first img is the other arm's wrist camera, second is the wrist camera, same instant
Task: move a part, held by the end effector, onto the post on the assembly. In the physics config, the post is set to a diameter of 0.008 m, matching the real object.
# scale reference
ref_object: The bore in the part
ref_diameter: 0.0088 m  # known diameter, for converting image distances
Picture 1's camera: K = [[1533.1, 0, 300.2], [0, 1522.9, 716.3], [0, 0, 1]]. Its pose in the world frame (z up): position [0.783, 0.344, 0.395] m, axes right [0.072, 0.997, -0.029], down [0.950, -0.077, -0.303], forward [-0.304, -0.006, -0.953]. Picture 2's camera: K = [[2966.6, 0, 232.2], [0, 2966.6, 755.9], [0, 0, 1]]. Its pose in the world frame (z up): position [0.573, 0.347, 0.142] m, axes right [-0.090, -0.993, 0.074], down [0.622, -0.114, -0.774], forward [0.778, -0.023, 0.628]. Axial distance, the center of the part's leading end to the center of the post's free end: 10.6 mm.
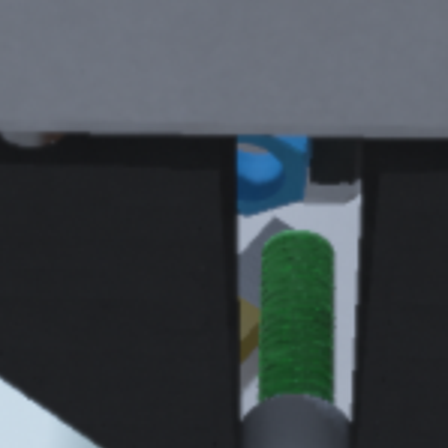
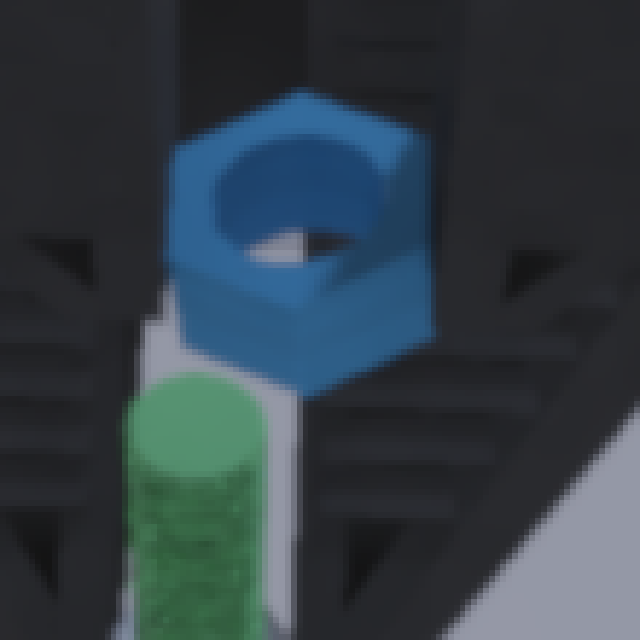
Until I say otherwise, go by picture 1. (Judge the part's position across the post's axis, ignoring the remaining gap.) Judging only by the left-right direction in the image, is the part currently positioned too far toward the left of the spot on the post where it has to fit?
Yes
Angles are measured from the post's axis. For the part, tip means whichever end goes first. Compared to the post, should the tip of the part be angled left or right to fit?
Right.
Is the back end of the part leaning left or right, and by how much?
Right, 6°
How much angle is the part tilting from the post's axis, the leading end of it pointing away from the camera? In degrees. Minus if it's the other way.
2
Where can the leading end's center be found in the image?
[244, 172]
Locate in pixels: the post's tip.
[298, 253]
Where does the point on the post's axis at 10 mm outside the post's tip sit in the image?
[299, 181]
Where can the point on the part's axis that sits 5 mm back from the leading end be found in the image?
[251, 137]
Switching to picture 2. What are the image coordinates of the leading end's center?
[309, 292]
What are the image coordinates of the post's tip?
[196, 425]
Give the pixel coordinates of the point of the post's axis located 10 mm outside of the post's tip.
[194, 303]
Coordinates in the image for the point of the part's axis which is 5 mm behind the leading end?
[301, 223]
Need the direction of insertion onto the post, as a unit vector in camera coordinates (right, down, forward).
[0.00, 0.53, 0.85]
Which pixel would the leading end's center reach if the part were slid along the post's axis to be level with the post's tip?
[305, 421]
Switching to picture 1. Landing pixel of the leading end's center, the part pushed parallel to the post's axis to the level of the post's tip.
[242, 249]
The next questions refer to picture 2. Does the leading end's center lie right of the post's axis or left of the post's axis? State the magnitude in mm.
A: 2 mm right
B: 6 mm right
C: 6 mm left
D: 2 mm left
B
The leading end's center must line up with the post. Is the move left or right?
Left
